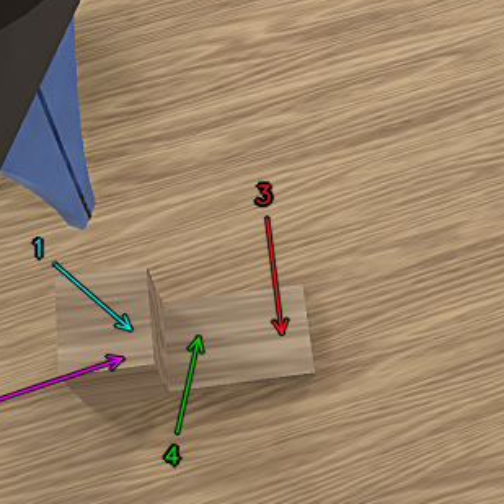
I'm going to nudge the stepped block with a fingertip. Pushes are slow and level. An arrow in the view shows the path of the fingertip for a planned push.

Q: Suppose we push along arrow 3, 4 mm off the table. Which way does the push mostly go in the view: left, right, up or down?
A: down

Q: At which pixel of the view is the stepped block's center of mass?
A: (143, 339)

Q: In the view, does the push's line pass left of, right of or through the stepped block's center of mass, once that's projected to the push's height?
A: Right of it

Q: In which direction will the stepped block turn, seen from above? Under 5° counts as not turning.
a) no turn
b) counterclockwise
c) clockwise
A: c
